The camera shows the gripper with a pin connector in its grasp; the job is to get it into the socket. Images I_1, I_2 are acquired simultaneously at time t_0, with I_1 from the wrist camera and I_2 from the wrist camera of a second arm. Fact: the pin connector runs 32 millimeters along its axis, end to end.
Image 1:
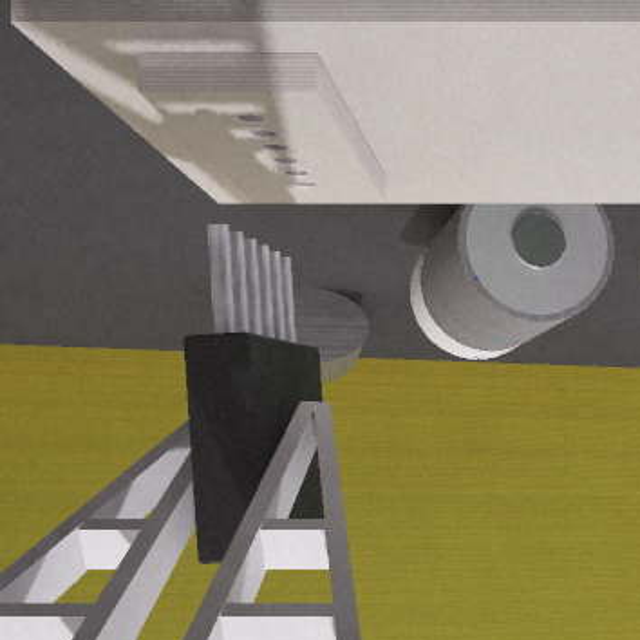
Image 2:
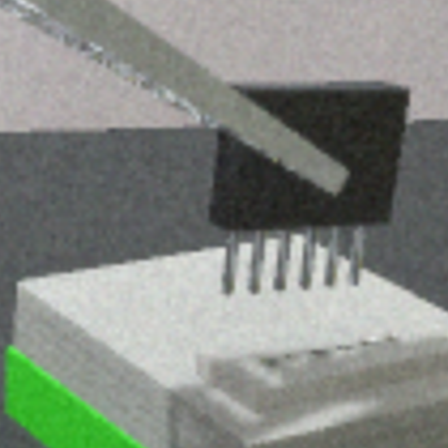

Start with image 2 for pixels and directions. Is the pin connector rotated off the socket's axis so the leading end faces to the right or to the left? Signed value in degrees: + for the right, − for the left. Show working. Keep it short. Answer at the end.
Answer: Leading end at (291, 288)
30 mm back along its center line: (317, 98)
If it were straight, that would be at (310, 102)
The difference has a component of 6.8 px to the right
At about 6.56 px/mm, that's 6.8 / 6.56 = 1.0 mm
Its rear end leans asin(1.0 / 30) = 2° that way, so its leading end points to the left
So: -2

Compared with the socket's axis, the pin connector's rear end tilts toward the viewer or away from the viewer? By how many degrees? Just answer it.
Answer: away, 6°

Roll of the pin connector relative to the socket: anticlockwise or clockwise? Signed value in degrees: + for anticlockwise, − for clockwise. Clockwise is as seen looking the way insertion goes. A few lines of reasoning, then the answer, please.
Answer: Across its leading end, its midline runs from (223, 294) to (356, 283)
Matched to the socket, that would run from (223, 294) to (356, 283)
So it's rolled about 0°
So: 0

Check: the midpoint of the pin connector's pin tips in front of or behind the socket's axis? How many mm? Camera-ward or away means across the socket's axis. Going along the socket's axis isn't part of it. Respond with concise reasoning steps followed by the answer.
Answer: Image 2: leading end at (291, 288), socket at (332, 349)
Image 1: leading end at (253, 243), socket at (280, 156)
Let g be the gap along the axis, d the offset away from image 2's camera, and s the offset to the right in image 2
s ≈ -7.7 mm
In image 2 it looks 9.0 mm out along the axis: 0.92 g + 0.38 d + 0.01 s = 9.0
In image 1 it looks -2.7 mm across the axis (right is positive): 0.91 d - 0.42 s = -2.7
Solving: g = 12.6 mm, d = -6.5 mm
So: in front, 6.5 mm
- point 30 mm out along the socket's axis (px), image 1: (276, 415)
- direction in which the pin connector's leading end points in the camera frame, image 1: [-0.06, -1.00, -0.02]
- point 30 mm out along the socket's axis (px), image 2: (352, 174)
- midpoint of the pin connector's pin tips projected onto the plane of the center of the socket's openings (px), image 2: (284, 360)
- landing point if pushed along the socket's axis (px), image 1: (255, 128)
